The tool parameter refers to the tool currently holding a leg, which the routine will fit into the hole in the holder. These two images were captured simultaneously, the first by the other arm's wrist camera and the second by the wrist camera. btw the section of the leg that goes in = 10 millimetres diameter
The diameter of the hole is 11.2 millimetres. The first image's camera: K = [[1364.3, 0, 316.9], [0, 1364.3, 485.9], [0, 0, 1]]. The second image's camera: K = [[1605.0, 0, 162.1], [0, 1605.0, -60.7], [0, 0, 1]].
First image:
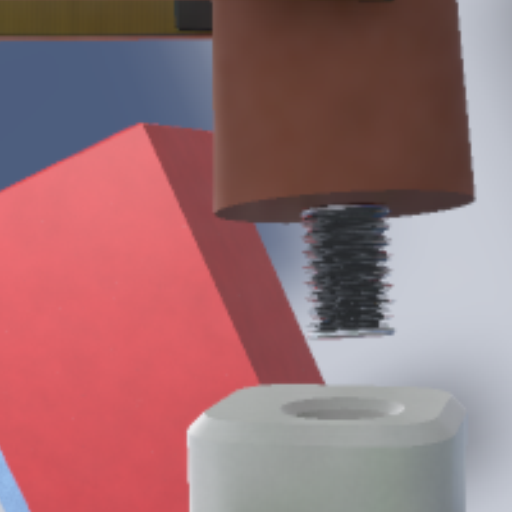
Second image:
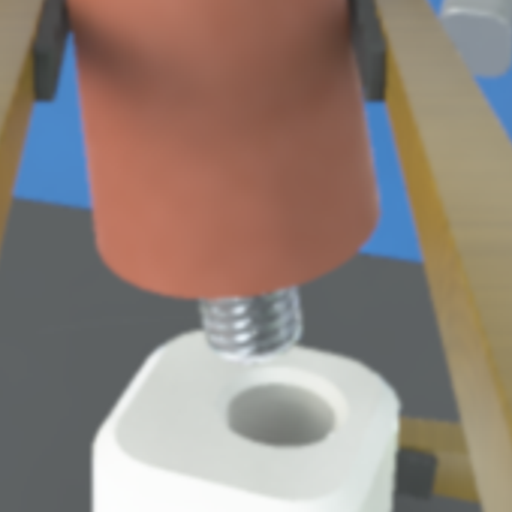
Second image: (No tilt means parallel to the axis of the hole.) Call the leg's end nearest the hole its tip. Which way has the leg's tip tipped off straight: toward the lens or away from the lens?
Away from the lens, by 2°.

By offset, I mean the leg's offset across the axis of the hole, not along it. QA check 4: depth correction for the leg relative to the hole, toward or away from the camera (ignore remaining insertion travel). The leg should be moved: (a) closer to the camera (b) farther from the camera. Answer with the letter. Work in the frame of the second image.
a

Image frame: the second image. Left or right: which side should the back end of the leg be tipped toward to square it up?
Right
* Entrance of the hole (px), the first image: x=341, y=408
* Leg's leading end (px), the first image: x=351, y=337
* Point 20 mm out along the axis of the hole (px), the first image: x=340, y=218
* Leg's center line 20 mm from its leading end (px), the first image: x=341, y=150
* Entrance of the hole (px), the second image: x=281, y=405
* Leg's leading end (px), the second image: x=254, y=335
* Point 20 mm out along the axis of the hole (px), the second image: x=289, y=233
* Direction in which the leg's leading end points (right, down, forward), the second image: [0.14, 0.93, 0.35]
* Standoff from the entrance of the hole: 7 mm
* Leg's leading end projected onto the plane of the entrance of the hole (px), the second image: x=251, y=395
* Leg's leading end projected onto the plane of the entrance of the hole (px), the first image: x=351, y=402

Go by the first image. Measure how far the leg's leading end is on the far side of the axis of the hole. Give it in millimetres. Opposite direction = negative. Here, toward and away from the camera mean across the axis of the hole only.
3
